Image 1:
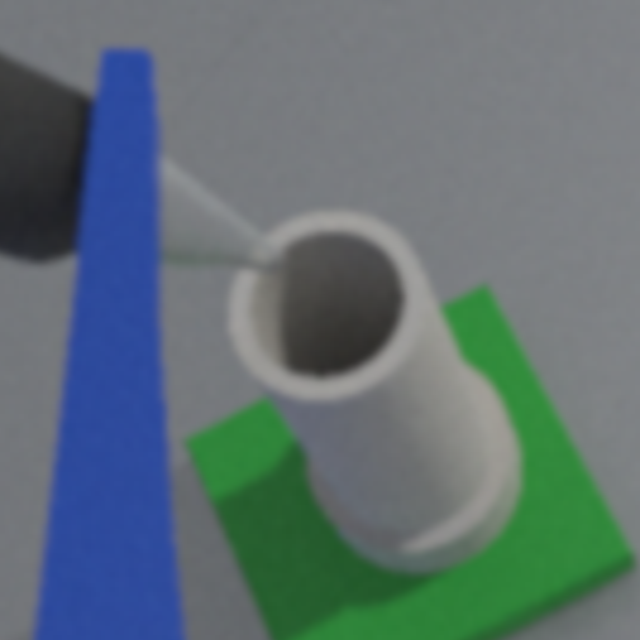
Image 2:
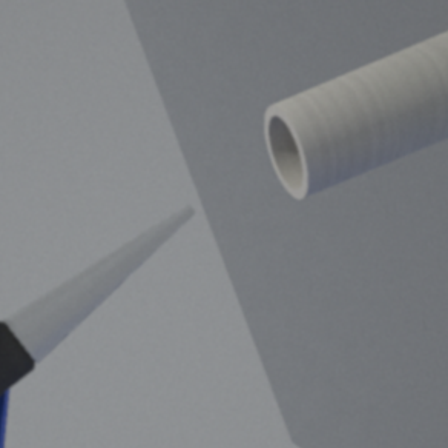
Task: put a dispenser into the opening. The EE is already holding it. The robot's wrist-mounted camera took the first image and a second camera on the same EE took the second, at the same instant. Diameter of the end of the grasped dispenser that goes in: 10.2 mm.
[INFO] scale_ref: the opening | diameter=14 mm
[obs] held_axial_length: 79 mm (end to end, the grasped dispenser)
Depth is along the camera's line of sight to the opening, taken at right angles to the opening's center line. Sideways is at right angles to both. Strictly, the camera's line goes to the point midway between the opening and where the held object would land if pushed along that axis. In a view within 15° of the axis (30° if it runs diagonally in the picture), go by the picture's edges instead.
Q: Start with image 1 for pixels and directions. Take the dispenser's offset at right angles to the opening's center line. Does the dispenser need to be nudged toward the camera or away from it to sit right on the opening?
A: Away from it

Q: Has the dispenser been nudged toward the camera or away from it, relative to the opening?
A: Toward it

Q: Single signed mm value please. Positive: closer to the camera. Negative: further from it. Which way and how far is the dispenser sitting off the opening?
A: 3.8

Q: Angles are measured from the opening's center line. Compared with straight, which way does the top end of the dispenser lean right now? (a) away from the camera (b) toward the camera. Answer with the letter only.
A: b

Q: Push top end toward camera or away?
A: away

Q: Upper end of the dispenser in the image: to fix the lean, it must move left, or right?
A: right

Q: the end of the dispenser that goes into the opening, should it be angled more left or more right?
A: left

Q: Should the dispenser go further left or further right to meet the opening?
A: right

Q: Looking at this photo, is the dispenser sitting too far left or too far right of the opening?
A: It's sitting too far left.

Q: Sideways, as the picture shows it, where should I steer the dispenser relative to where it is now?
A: Further right
